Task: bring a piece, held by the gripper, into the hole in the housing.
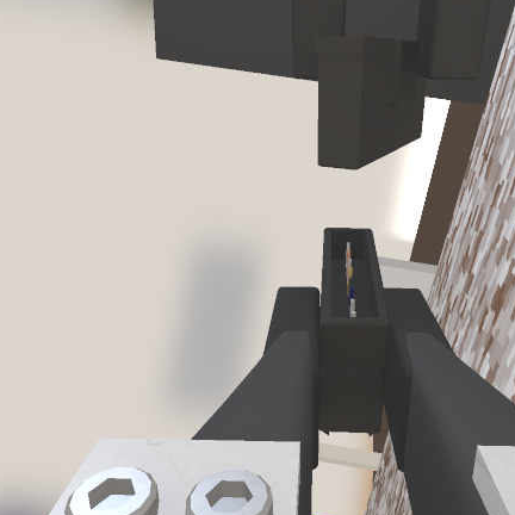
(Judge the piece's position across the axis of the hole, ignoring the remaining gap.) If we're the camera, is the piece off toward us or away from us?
away from us
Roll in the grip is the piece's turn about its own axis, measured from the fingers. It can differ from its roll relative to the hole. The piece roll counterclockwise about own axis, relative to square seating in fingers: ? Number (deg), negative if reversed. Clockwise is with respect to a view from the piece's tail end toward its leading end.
-24
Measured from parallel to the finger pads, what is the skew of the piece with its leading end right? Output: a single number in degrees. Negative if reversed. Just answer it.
0
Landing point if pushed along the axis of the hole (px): [370, 250]
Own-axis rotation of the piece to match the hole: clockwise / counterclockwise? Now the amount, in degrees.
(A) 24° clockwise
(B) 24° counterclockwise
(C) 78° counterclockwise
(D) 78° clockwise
B
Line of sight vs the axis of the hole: 65°
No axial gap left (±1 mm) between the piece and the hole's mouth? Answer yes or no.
No
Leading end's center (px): [377, 150]
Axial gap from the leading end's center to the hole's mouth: 20 mm
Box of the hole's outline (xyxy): [330, 229, 379, 317]
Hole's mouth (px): [351, 265]
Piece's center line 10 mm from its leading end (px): [380, 91]
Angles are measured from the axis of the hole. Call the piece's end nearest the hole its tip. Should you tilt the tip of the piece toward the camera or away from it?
away
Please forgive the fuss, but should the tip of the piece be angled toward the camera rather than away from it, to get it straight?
No
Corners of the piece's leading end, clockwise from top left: [317, 166], [390, 136], [421, 138], [357, 170]
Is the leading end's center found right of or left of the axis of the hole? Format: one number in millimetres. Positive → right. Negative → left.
+4
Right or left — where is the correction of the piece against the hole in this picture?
Left
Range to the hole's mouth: 9.2 cm
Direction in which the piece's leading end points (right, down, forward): [0.00, 0.91, 0.42]
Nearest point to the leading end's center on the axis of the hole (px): [355, 159]
